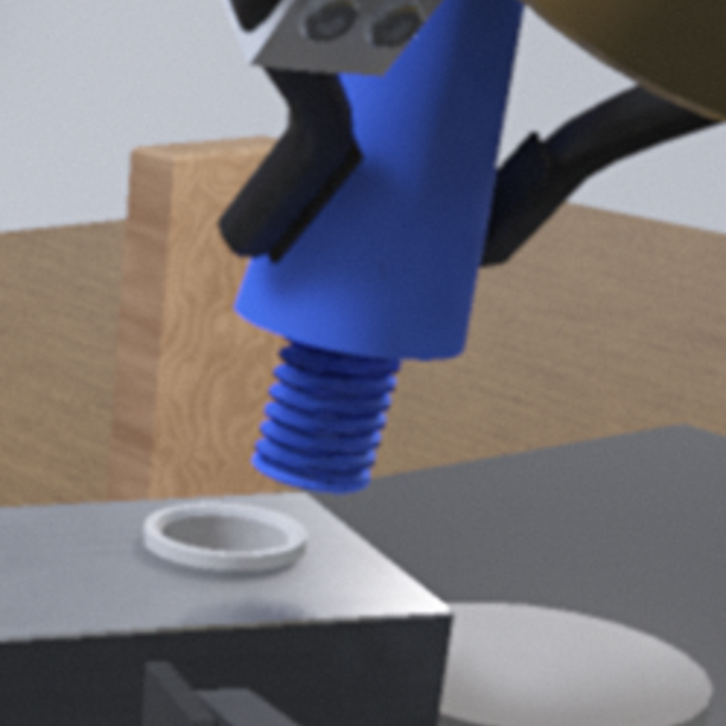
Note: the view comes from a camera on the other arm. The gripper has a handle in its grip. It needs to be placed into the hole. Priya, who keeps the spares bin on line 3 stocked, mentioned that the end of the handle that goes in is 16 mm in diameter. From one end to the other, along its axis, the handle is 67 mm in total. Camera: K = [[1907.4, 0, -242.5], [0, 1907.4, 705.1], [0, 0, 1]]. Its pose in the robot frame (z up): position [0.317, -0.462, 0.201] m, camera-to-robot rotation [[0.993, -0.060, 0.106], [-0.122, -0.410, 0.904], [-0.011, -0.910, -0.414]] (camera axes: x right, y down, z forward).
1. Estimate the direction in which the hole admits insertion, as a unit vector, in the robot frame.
[0.00, 0.00, -1.00]
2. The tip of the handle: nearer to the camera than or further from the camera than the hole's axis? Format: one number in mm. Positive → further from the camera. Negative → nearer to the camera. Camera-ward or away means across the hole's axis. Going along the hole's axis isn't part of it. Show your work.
Tip at [309, 474], hole at [225, 528]
Gap along the axis ≈ 9.7 mm
Pushed straight in, it lands at [301, 542]
Its miss has a component of 8.5 px nearer to the camera
Scale that way ≈ 2.38 px/mm
Offset = 8.5 / 2.38 = 3.6 mm
So: -3.6
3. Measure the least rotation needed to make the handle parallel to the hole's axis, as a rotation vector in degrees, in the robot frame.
[-3, -7, 0]
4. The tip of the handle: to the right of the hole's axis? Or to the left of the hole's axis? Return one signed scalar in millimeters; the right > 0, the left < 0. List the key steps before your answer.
Tip at [309, 474], hole at [225, 528]
Gap along the axis ≈ 9.7 mm
Pushed straight in, it lands at [301, 542]
Its miss has a component of 77.1 px to the right
Scale that way ≈ 7.53 px/mm
Offset = 77.1 / 7.53 = 10.2 mm
So: 10.2
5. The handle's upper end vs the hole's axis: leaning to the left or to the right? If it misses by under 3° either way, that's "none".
right
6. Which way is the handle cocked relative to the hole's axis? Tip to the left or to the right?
left
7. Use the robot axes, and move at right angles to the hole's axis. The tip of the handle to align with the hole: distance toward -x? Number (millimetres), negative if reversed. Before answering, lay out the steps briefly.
Move to the right ≈ -10.2 mm, along [0.92, -0.38, 0.00]
Move further from the camera ≈ 3.6 mm, along [0.38, 0.92, 0.00]
x: -10.2 × 0.92 + 3.6 × 0.38 = -8.0 mm
So: 8.0
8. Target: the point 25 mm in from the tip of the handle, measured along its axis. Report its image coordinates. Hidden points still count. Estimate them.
[357, 289]
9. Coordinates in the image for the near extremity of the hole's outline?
[222, 549]
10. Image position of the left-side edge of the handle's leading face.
[254, 463]
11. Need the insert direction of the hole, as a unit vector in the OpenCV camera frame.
[0.01, 0.91, 0.41]
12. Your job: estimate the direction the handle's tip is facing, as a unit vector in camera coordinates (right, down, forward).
[-0.12, 0.89, 0.44]
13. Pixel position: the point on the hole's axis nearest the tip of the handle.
[231, 461]
